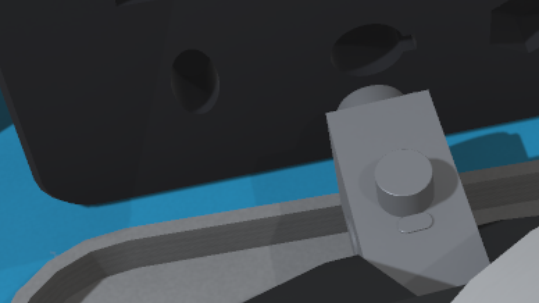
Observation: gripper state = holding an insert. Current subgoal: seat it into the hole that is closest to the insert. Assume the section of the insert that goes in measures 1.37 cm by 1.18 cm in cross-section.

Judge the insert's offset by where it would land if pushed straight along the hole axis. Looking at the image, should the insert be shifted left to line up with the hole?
No
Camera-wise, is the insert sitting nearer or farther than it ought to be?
farther
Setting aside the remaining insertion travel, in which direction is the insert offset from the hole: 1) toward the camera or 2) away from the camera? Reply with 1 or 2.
2
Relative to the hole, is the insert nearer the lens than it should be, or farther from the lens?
Farther
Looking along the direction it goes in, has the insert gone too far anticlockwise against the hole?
Yes
